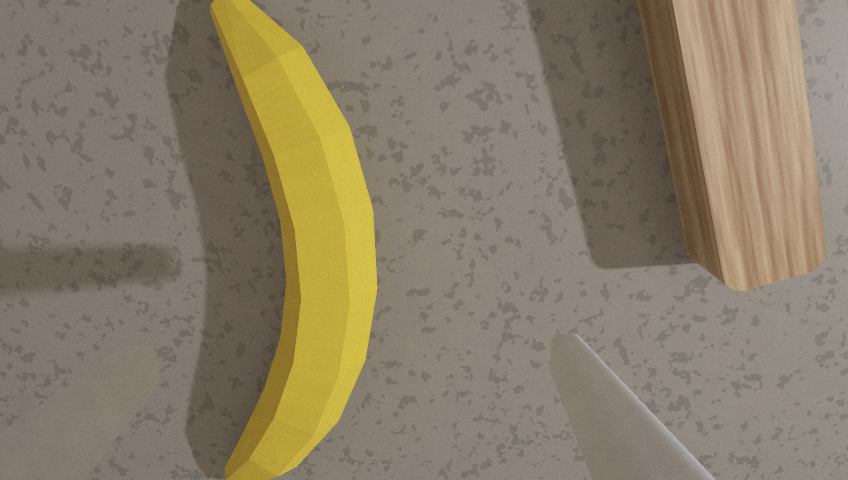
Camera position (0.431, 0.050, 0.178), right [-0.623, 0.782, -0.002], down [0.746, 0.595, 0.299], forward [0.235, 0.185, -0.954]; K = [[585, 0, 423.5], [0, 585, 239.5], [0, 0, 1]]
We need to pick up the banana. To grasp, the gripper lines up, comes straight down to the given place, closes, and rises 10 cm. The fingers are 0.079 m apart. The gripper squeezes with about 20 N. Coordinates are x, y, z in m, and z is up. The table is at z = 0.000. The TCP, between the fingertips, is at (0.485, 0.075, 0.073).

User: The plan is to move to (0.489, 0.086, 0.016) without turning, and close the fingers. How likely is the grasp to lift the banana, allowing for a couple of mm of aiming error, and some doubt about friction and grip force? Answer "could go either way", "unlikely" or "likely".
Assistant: could go either way

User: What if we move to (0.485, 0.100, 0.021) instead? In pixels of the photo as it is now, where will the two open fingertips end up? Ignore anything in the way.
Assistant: (307, 323) and (577, 316)

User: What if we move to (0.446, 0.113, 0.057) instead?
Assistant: (425, 301) and (779, 292)
